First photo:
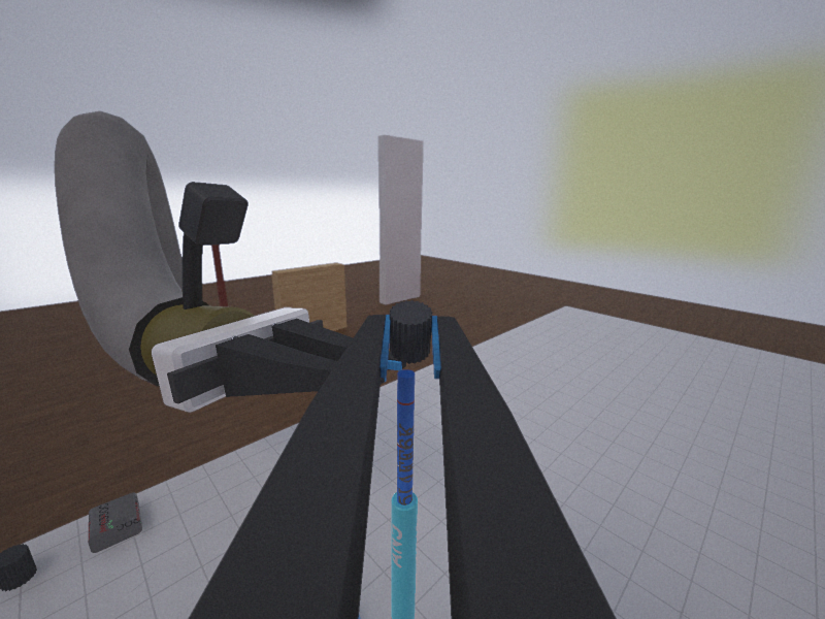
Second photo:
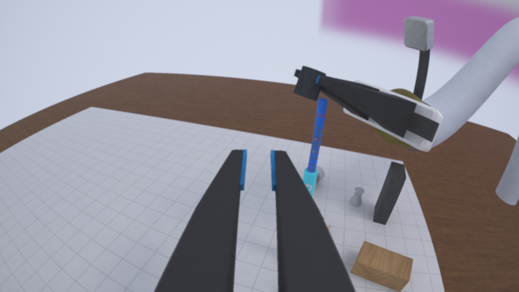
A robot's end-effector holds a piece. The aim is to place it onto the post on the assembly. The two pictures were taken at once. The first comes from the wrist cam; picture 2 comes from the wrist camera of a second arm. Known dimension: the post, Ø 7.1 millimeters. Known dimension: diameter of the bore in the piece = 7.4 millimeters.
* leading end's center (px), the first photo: x=410, y=350
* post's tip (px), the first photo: x=406, y=373
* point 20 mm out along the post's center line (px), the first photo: x=406, y=326
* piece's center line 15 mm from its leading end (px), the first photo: x=410, y=323
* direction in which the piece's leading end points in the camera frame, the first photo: [-0.02, 0.82, 0.57]
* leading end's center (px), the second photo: x=305, y=96
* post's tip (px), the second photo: x=323, y=99
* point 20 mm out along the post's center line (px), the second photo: x=326, y=73
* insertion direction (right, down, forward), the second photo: [-0.05, 0.89, 0.46]
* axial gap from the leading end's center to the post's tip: 2.8 mm
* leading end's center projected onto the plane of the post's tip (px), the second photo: x=304, y=100
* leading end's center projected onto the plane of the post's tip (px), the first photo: x=410, y=355
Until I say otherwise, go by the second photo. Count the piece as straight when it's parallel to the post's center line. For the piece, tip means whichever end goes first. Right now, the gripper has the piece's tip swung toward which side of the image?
Left
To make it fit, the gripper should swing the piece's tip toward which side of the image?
Right
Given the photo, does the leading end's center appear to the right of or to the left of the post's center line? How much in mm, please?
left, 13.4 mm
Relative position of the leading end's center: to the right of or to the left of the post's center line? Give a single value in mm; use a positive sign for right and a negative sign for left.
-13.4
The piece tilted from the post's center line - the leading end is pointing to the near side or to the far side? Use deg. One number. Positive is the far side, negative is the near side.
-12
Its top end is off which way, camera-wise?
Away from the camera.
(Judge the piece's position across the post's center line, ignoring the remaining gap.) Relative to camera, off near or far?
Near
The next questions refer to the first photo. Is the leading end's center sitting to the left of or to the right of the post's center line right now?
right
